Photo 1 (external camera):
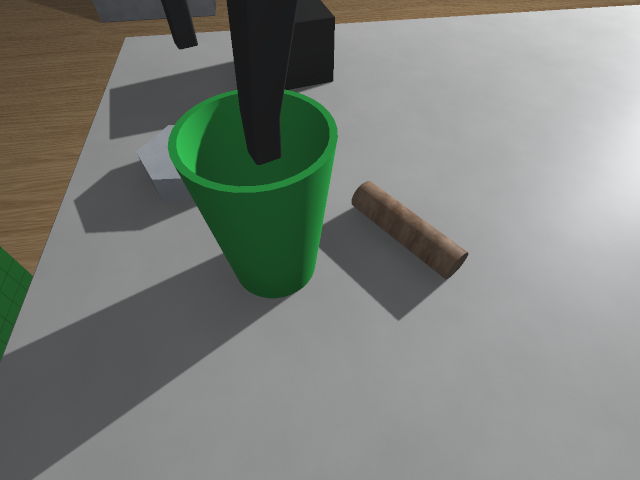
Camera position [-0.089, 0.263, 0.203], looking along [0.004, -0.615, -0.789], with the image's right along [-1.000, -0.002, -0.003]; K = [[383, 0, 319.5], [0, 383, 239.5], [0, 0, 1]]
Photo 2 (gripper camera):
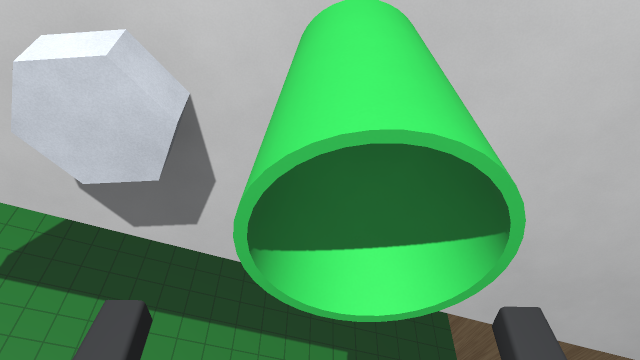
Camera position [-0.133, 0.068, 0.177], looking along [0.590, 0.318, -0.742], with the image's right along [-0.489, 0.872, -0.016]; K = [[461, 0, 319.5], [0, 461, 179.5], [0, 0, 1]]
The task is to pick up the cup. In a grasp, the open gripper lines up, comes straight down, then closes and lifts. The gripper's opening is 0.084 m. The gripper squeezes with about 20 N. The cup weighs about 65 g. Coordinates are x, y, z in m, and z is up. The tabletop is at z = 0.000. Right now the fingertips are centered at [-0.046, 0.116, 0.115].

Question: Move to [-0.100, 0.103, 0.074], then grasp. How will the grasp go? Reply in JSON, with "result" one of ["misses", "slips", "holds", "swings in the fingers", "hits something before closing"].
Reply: {"result": "misses"}

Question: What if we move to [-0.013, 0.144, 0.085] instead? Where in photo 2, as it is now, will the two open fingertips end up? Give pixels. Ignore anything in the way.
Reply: [228, 303] and [466, 307]

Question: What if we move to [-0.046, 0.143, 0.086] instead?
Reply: [263, 252] and [536, 257]

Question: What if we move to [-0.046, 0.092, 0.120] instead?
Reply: [36, 299] and [419, 306]

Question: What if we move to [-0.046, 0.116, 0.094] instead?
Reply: [171, 243] and [474, 247]

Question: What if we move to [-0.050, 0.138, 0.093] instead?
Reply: [251, 259] and [541, 263]
